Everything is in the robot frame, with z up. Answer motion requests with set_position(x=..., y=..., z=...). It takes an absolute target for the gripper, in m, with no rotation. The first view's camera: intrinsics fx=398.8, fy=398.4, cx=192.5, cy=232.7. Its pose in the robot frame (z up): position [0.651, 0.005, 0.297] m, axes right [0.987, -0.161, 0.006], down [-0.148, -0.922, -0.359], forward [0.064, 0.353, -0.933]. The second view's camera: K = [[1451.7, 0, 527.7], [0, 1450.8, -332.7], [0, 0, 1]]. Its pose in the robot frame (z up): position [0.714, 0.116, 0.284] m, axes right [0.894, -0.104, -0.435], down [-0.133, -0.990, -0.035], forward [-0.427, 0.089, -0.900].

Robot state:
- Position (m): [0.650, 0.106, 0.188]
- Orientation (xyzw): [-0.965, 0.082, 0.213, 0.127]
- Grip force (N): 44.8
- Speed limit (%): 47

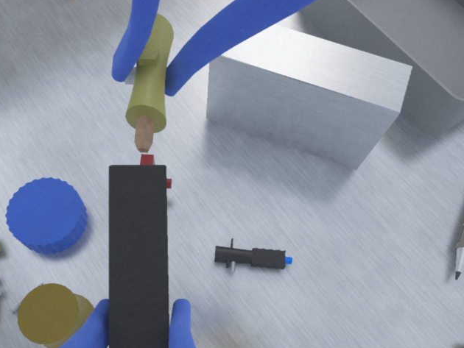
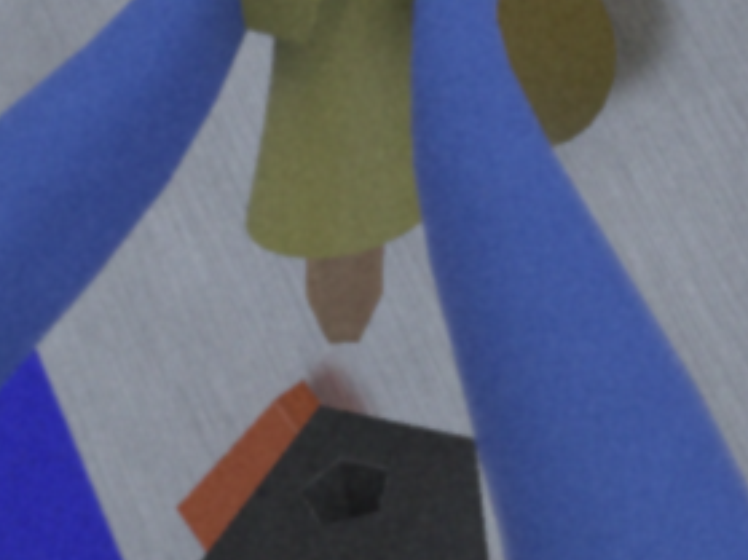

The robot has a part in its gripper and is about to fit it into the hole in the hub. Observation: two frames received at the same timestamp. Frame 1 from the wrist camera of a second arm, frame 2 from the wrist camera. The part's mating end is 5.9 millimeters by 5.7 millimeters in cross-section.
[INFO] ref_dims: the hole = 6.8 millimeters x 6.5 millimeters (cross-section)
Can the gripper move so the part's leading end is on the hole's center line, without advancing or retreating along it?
set_position(x=0.650, y=0.105, z=0.190)
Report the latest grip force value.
44.8 N
